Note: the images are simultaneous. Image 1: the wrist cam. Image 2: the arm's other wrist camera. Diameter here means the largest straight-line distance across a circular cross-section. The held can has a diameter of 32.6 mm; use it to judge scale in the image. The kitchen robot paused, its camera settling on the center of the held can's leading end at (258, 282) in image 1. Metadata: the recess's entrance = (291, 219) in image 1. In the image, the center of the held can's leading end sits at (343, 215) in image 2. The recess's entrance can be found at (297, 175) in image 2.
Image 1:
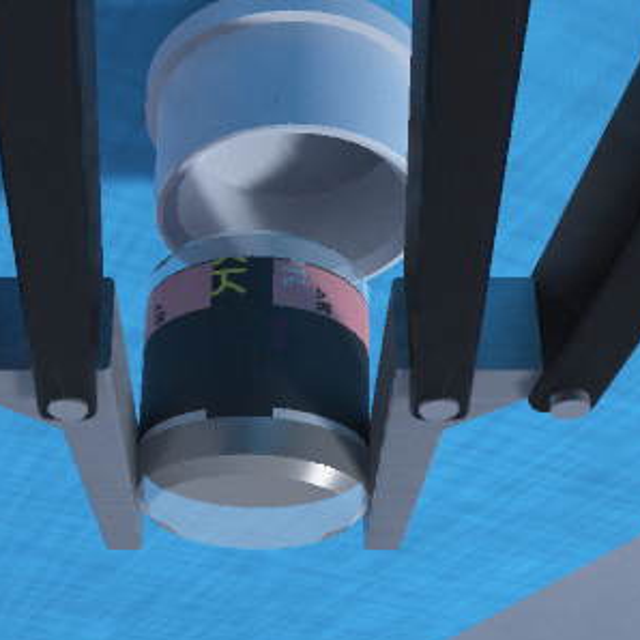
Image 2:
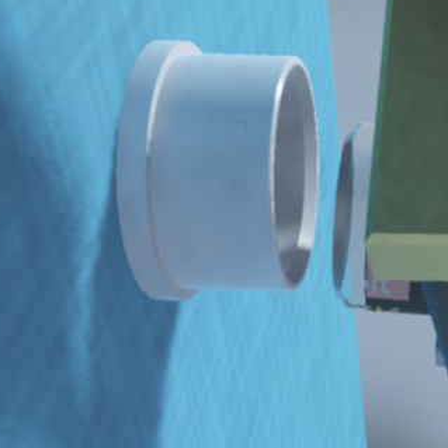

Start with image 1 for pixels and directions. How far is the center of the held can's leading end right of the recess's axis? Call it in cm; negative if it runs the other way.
-0.49
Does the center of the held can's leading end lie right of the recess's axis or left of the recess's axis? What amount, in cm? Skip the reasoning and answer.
0.49 cm left
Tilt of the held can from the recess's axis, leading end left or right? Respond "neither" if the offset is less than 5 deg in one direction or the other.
neither
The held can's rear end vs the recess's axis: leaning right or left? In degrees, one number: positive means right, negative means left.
-1
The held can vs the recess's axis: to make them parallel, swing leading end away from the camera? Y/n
yes
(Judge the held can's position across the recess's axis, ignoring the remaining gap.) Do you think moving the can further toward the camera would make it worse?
No
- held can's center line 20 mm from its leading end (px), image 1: (254, 404)
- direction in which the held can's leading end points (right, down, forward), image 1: [0.03, -0.93, 0.36]
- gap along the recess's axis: 0.77 cm
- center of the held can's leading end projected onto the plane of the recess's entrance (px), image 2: (299, 213)
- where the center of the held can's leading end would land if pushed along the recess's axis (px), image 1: (258, 240)
